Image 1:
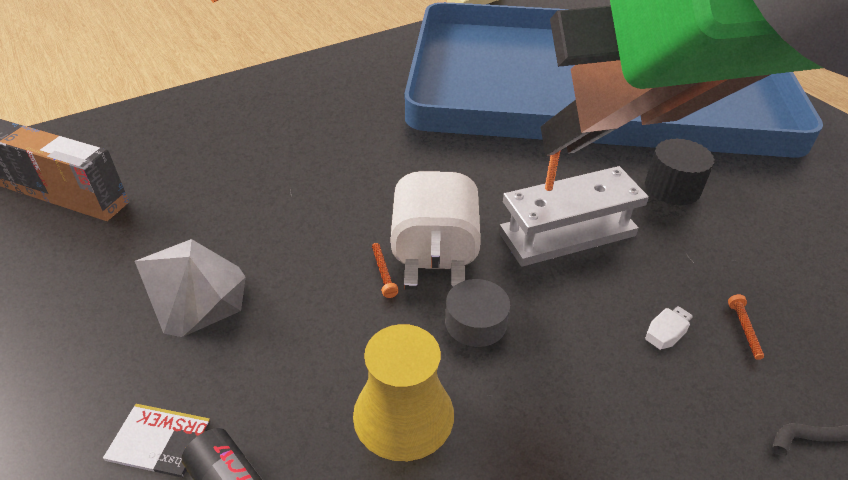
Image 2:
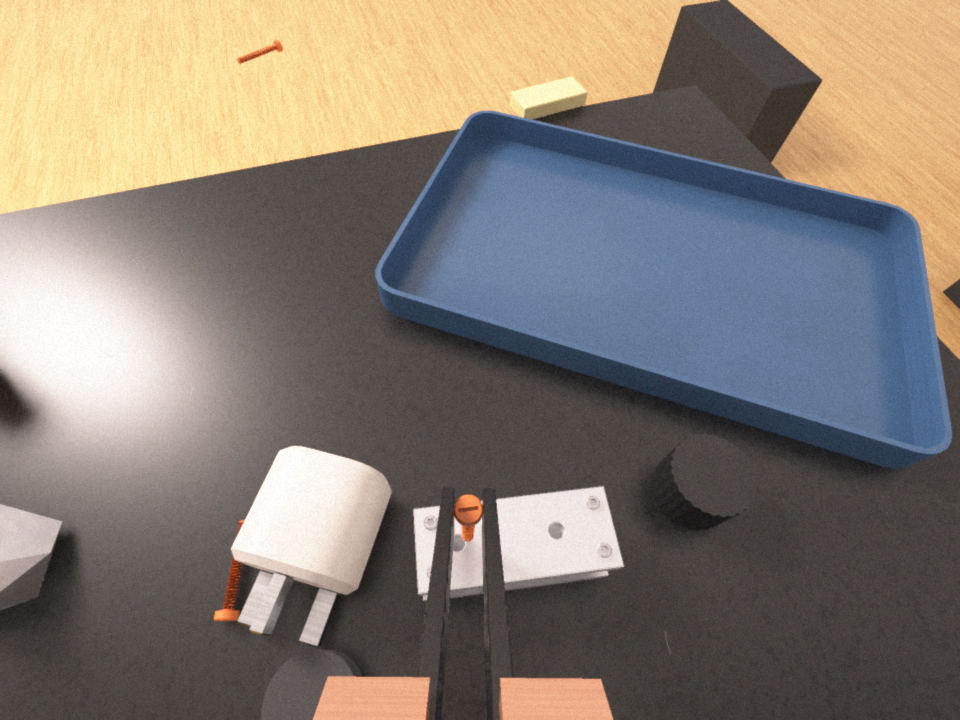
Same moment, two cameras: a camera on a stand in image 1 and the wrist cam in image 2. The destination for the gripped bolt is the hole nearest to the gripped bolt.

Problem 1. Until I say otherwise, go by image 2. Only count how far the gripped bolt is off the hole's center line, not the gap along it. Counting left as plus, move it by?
3 mm
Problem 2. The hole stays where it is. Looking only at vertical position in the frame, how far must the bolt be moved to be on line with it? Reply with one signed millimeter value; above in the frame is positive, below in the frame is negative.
-1 mm
